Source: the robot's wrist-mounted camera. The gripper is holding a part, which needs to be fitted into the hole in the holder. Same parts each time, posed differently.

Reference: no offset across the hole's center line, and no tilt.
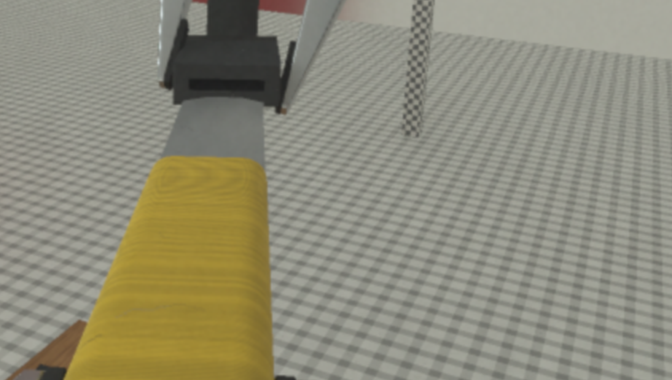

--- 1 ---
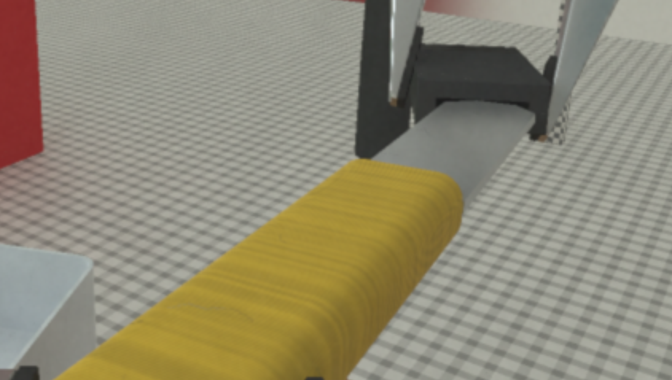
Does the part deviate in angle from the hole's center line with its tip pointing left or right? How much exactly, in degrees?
19 degrees right

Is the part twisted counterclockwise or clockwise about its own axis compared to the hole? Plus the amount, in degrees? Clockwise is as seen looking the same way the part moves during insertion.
0 degrees

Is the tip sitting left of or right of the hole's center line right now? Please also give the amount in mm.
3.2 mm right

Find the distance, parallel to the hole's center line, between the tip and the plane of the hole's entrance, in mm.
Unclear when looking along the axis: probably 0 to 16 mm. A side view would settle it.

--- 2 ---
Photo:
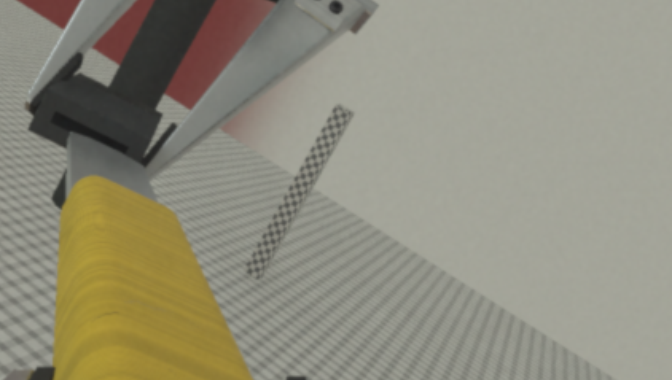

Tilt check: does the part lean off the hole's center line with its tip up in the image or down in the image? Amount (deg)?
1 degree up

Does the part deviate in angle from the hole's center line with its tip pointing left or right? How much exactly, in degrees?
9 degrees left

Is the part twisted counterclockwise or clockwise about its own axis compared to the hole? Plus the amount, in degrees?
1 degree clockwise

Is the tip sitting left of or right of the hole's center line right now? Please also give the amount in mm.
4.3 mm right

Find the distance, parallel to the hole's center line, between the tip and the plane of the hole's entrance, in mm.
Unclear when looking along the axis: probably 0 to 17 mm. A side view would settle it.

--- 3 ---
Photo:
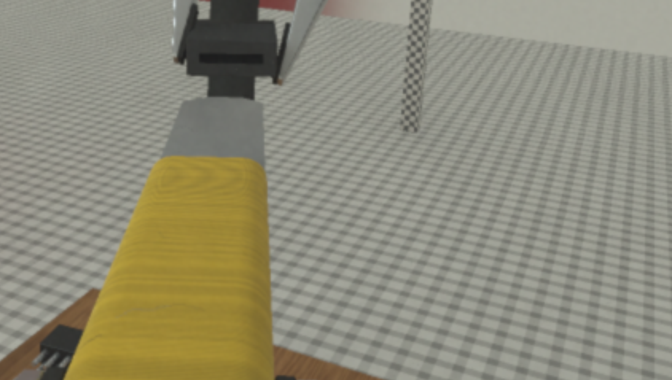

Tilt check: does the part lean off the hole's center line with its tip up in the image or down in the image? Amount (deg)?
0 degrees

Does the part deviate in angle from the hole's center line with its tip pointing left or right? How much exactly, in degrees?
0 degrees

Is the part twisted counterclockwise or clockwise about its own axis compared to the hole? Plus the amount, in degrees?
0 degrees

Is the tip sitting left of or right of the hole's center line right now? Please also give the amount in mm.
0.0 mm

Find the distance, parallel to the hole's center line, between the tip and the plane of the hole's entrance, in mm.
Unclear when looking along the axis: probably 53 to 83 mm. A side view would settle it.

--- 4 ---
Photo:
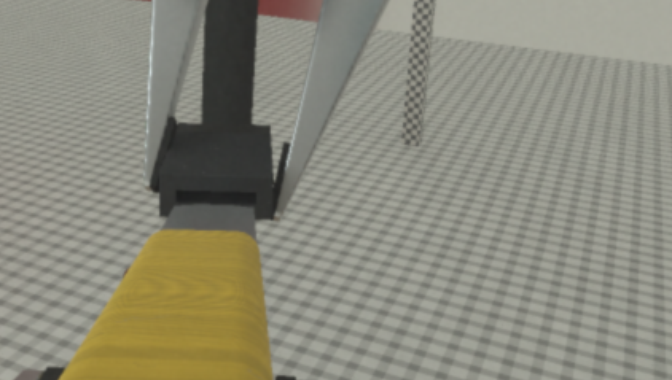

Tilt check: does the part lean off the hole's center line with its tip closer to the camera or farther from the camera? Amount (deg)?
12 degrees farther

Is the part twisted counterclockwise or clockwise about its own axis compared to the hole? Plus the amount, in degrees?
0 degrees

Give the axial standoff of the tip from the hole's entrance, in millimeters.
2.3

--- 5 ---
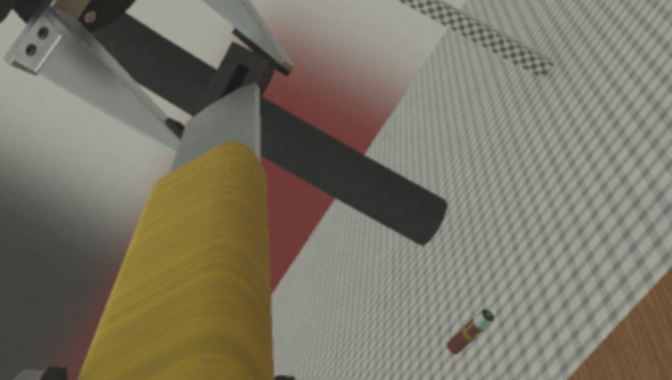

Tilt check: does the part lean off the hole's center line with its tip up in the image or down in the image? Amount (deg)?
14 degrees up

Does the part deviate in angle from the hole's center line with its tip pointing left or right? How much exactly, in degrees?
2 degrees left

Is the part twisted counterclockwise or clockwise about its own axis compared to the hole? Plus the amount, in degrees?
32 degrees clockwise

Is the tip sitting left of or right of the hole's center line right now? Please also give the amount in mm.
0.2 mm right

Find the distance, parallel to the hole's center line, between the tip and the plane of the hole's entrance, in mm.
Unclear when looking along the axis: probably 2 to 27 mm. A side view would settle it.

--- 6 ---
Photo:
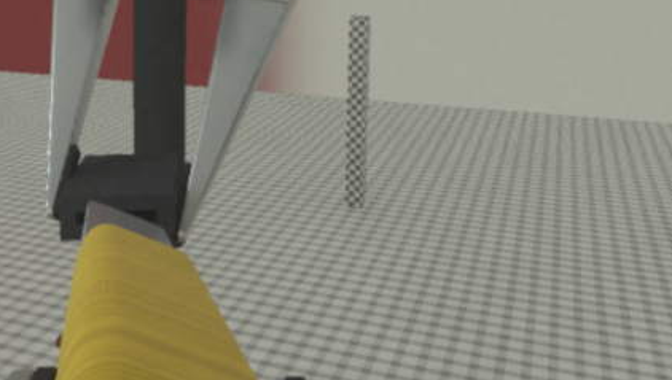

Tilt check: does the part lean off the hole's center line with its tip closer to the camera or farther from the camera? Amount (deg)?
9 degrees farther

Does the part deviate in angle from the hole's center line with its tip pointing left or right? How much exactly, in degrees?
4 degrees left

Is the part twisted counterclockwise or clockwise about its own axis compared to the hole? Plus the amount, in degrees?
24 degrees clockwise

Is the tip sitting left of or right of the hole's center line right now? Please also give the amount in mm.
2.0 mm right

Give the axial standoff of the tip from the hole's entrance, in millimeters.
2.8
